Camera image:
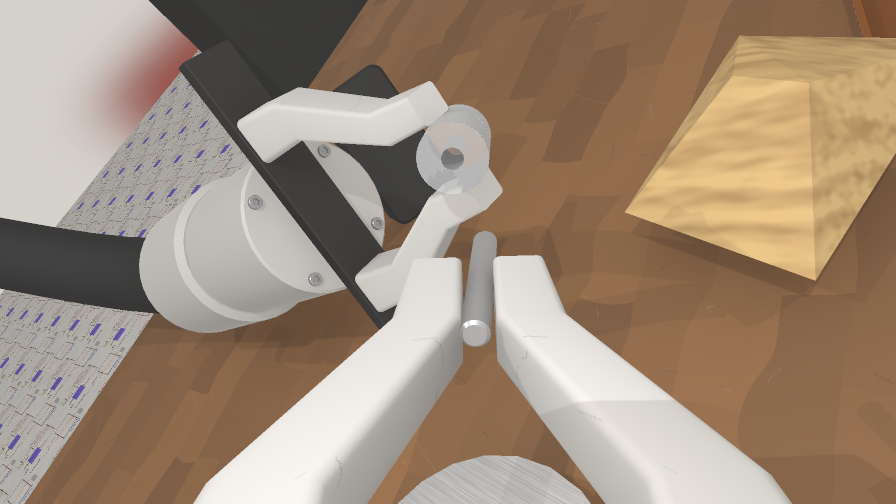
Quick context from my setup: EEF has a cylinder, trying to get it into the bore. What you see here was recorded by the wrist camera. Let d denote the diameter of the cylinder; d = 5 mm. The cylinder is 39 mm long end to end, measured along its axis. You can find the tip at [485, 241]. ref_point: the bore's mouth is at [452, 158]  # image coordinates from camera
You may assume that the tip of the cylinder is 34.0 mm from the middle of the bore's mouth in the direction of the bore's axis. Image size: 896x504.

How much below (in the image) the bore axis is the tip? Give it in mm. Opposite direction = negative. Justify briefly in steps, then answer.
Tip at [485, 241], bore at [452, 158]
Gap along the axis ≈ 34.0 mm
Pushed straight in, it lands at [488, 196]
Its miss has a component of 36.9 px down in the image
Scale that way ≈ 3.79 px/mm
Offset = 36.9 / 3.79 = 9.7 mm
=> +9.7
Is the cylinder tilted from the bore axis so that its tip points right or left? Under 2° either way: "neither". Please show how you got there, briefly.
Tip at [485, 241]
30 mm back along its center line: [477, 309]
If it were straight, that would be at [481, 300]
The difference has a component of 3.5 px left
At about 5.86 px/mm, that's 3.5 / 5.86 = 0.6 mm
Its back end leans asin(0.6 / 30) = 1° that way, so its tip points right
=> neither
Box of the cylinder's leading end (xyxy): [476, 232, 494, 249]
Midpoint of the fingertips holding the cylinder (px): [477, 282]
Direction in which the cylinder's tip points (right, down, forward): [0.09, -0.40, 0.91]
